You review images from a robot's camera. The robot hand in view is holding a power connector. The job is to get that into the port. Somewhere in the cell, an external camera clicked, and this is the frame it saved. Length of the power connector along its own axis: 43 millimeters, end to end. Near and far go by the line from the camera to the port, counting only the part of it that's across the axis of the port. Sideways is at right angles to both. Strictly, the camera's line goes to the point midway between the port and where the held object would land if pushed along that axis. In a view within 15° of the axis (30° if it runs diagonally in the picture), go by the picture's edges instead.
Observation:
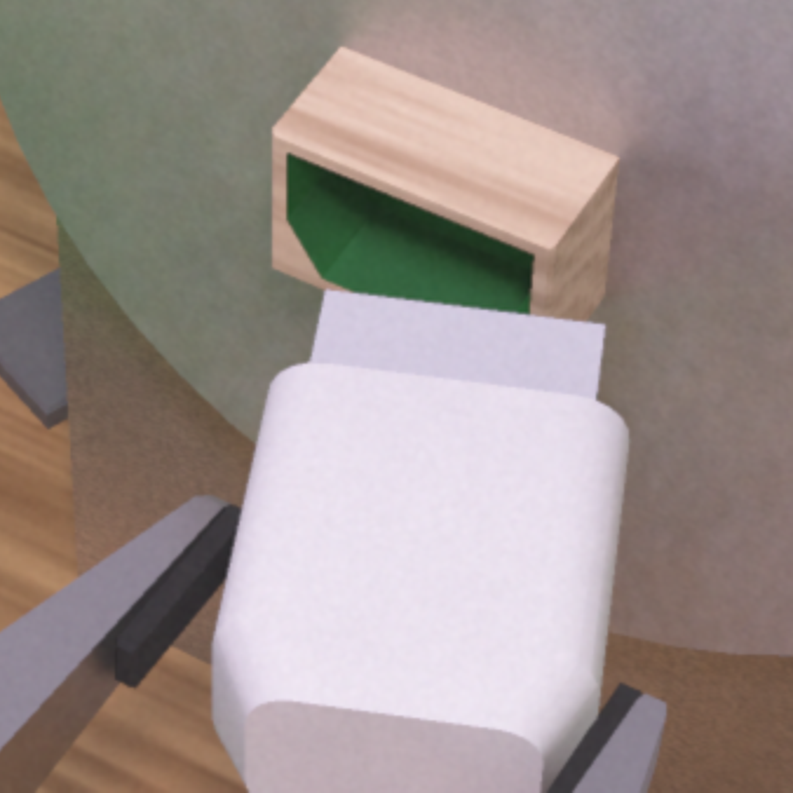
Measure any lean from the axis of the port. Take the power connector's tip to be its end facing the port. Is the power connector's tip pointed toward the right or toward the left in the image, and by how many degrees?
Toward the left, 19°
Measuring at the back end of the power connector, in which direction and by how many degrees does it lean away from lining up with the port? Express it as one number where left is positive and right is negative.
-19°
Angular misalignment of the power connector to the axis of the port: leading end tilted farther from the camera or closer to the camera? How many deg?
9 degrees farther
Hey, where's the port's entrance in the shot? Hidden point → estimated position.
x=406, y=259
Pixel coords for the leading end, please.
x=461, y=359
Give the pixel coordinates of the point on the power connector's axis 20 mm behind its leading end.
x=430, y=540
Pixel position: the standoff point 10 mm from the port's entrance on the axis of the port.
x=350, y=332
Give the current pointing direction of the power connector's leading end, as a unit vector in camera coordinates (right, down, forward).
[0.16, -0.68, 0.72]
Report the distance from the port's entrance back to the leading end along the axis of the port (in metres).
0.0076
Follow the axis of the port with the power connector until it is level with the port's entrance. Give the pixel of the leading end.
x=502, y=302
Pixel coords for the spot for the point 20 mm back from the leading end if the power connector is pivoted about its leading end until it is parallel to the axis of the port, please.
x=345, y=519
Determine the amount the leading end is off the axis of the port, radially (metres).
0.0095
